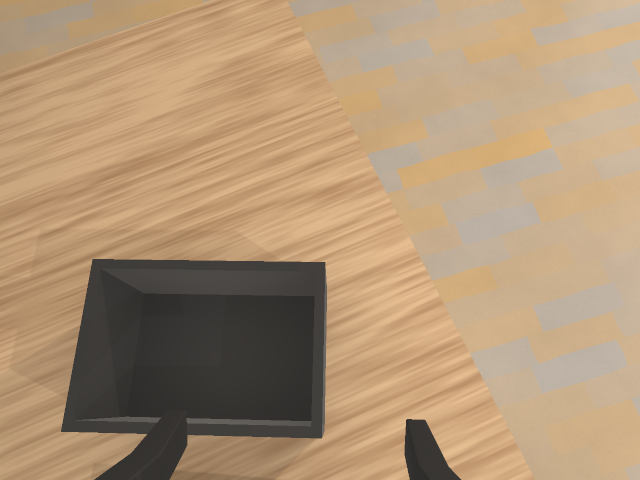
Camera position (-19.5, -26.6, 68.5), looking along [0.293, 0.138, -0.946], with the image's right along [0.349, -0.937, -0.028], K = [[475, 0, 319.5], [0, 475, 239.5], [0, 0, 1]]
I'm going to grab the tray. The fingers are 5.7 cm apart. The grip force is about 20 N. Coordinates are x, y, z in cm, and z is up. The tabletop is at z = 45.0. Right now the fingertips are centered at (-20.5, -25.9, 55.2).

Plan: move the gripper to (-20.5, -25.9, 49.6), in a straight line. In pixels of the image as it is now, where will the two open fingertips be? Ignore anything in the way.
(230, 420) and (383, 426)

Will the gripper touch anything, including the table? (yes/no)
yes
